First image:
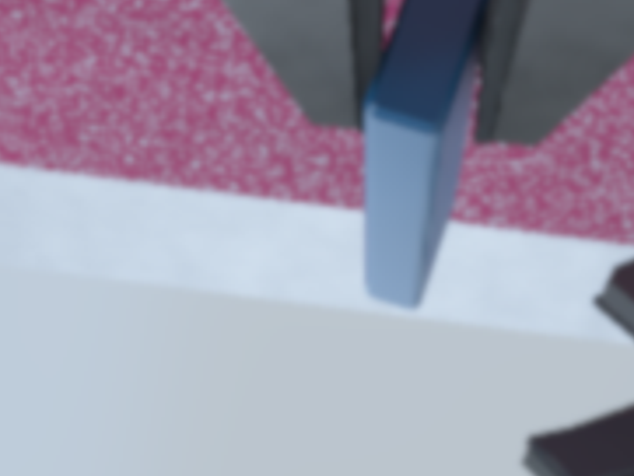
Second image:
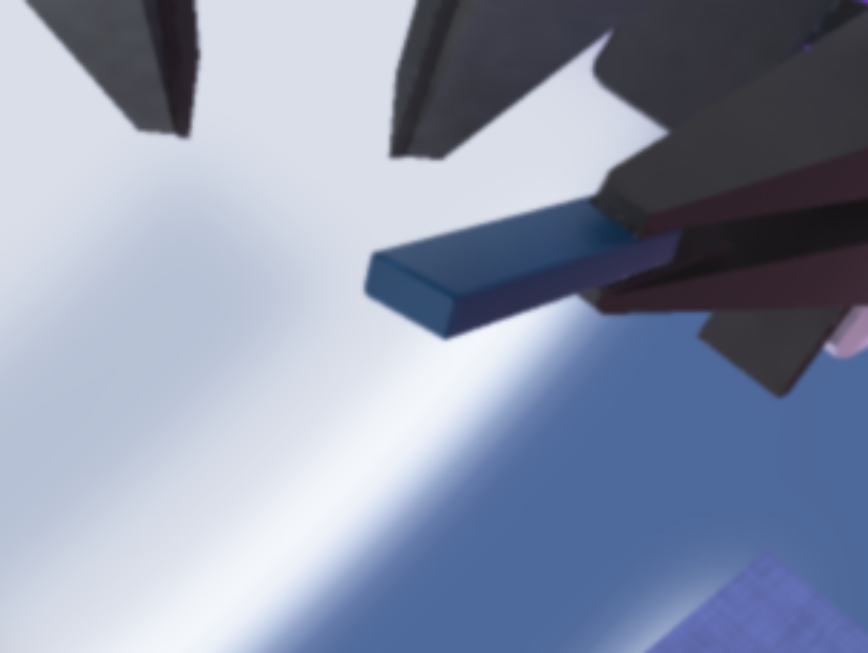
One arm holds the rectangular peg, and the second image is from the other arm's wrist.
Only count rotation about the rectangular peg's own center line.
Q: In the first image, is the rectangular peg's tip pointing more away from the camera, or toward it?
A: away
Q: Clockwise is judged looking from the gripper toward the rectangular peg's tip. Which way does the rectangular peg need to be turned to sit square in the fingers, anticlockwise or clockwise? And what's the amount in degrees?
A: anticlockwise, 12°
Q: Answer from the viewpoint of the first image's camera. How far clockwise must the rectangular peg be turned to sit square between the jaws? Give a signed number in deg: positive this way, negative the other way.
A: -12
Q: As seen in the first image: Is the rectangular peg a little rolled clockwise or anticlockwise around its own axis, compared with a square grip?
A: clockwise
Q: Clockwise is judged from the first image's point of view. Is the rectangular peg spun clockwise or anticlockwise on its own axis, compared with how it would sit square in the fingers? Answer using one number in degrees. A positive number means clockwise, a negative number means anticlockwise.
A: 12
